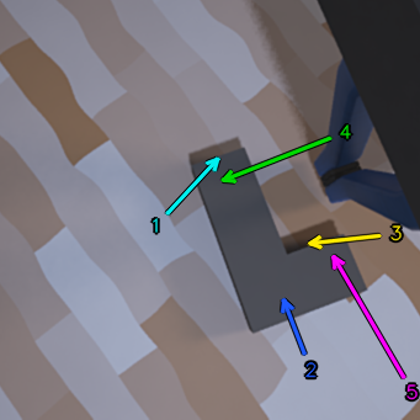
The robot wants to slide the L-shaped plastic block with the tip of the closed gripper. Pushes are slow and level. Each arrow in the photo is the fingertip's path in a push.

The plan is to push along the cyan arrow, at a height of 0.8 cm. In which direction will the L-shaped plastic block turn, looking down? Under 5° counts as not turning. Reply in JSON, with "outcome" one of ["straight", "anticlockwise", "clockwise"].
{"outcome": "clockwise"}
